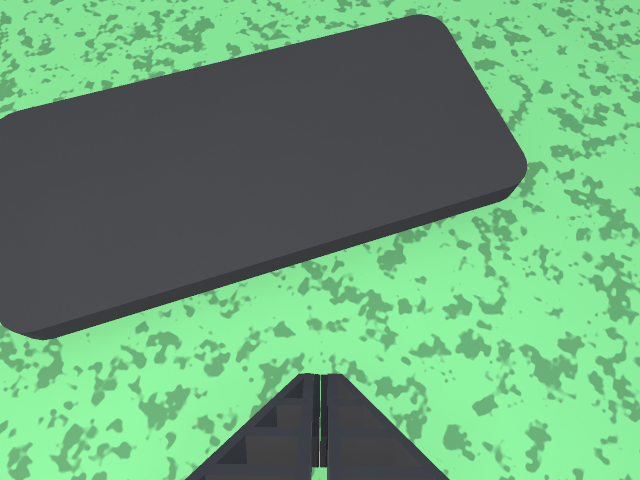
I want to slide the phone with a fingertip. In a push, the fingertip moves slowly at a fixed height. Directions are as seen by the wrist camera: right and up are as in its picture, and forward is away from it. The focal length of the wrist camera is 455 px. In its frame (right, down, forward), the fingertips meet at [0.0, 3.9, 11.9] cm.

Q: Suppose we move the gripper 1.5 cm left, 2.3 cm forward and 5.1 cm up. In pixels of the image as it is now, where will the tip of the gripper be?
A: [271, 198]

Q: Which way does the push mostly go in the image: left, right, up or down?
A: up

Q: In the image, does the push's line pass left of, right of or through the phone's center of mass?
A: Through it

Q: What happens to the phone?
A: It slides along with almost no turn.
